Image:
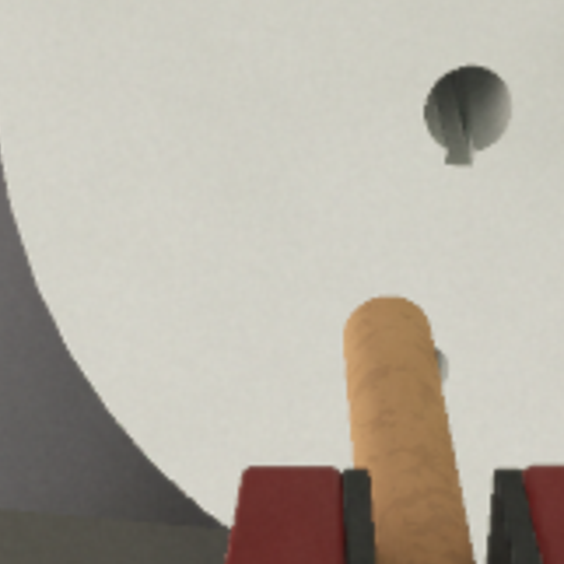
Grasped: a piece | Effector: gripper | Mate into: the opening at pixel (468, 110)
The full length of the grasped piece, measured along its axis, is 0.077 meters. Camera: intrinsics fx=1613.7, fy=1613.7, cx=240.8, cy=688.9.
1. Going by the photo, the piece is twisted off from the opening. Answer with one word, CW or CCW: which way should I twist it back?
CW
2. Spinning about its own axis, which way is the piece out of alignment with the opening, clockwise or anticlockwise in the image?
It's out anticlockwise.
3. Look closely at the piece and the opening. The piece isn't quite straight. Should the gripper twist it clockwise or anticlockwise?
clockwise
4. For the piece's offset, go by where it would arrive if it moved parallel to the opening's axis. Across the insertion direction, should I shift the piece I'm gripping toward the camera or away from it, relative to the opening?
I should shift it toward the camera.
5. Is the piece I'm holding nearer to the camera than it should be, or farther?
It's farther than it should be.
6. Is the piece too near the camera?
No
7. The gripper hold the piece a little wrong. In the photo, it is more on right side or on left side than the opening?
Left side
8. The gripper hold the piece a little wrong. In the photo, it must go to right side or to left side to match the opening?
Right side
